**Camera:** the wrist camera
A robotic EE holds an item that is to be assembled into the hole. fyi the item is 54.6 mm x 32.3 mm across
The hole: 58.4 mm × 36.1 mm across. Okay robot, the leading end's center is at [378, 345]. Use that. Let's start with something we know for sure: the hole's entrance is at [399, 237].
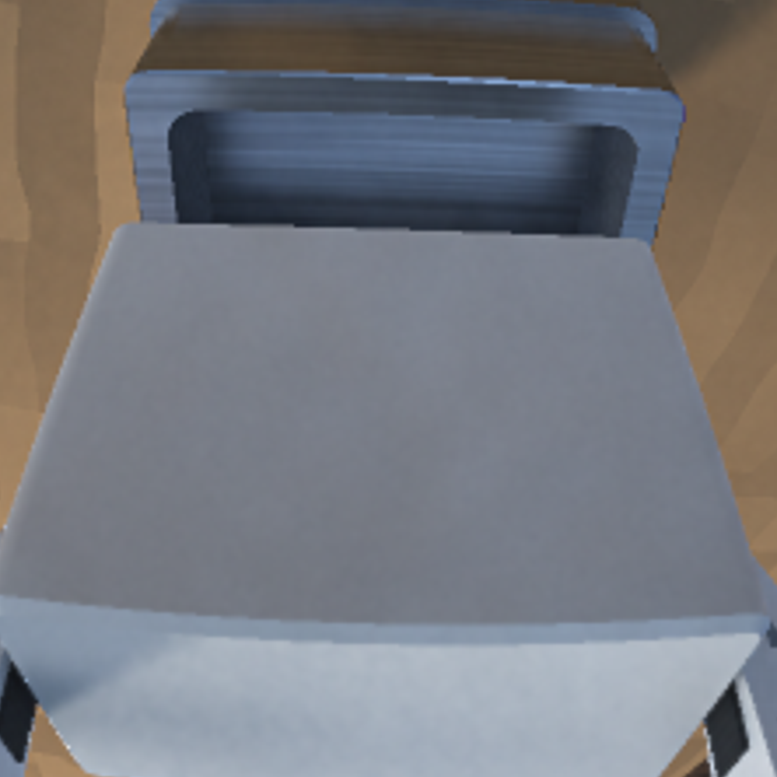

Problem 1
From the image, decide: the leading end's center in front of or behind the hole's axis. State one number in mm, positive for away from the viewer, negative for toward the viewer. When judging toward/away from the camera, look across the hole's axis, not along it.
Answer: -2.2

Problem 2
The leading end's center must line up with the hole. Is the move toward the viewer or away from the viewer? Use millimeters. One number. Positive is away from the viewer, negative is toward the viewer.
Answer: 2.2
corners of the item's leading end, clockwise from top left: [122, 224], [642, 241], [589, 440], [159, 428]
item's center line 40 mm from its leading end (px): [373, 682]
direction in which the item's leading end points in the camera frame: [0.01, -0.62, 0.78]
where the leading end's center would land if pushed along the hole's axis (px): [381, 223]
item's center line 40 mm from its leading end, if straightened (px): [372, 681]
